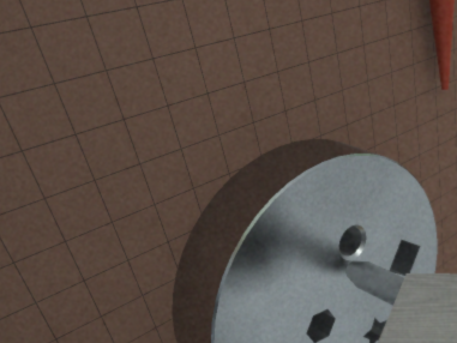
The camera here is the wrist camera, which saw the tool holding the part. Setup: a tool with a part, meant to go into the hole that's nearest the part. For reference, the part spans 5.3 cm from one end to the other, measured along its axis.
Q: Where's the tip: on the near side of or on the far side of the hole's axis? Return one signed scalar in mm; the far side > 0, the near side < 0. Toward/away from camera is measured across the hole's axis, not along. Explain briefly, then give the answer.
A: Tip at (352, 269), hole at (352, 242)
Gap along the axis ≈ 2.2 mm
Pushed straight in, it lands at (346, 266)
Its miss has a component of 4.6 px to the far side
Scale that way ≈ 2.52 px/mm
Offset = 4.6 / 2.52 = 1.8 mm
Answer: 1.8

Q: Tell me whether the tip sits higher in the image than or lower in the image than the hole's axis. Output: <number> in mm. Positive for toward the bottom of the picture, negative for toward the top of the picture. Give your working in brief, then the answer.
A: Tip at (352, 269), hole at (352, 242)
Gap along the axis ≈ 2.2 mm
Pushed straight in, it lands at (346, 266)
Its miss has a component of 24.2 px toward the bottom of the picture
Scale that way ≈ 3.74 px/mm
Offset = 24.2 / 3.74 = 6.5 mm
Answer: 6.5

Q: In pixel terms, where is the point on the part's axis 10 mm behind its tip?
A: (379, 282)

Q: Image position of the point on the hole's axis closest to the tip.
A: (358, 245)
